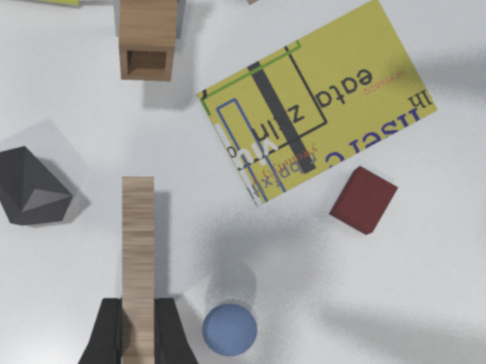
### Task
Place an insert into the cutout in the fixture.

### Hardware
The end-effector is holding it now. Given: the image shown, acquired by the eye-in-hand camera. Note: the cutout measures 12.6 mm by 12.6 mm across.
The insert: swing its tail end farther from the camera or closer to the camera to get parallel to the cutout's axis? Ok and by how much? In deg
closer, 3°
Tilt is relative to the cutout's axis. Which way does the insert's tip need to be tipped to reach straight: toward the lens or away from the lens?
Away from the lens, by 3°.
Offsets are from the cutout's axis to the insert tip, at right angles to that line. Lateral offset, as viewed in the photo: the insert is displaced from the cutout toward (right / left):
Left
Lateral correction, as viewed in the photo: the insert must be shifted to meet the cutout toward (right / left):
Right
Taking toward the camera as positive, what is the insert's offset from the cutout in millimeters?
-12.8 mm
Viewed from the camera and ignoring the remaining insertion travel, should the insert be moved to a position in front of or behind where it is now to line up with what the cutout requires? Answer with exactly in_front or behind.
in_front
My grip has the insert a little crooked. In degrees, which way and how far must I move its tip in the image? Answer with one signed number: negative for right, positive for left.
-2°
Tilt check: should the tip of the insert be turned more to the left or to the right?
right
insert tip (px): (138, 181)
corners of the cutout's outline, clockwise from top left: (126, 50), (166, 51), (164, 77), (127, 75)
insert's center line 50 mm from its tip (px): (138, 320)
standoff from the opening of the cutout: 33.7 mm
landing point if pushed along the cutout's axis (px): (141, 87)
